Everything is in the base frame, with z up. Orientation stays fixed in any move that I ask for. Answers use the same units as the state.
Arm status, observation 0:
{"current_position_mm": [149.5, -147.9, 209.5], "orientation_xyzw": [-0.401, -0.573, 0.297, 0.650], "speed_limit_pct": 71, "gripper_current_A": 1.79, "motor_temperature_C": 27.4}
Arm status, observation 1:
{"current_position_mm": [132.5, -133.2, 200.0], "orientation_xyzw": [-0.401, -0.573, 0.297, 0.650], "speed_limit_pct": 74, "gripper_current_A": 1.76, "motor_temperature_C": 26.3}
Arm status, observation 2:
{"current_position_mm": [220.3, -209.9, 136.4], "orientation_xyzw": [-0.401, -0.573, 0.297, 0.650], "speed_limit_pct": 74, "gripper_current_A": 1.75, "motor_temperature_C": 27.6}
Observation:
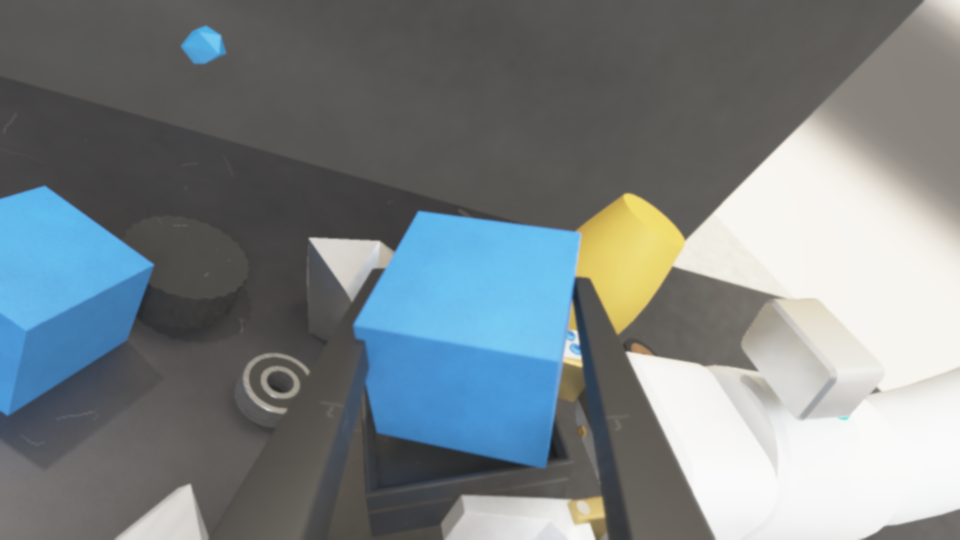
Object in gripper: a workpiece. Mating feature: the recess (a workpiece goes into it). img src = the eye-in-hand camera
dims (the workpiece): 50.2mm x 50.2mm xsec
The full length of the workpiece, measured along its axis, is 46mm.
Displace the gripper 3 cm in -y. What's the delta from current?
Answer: [0.0, -30.0, 0.0]
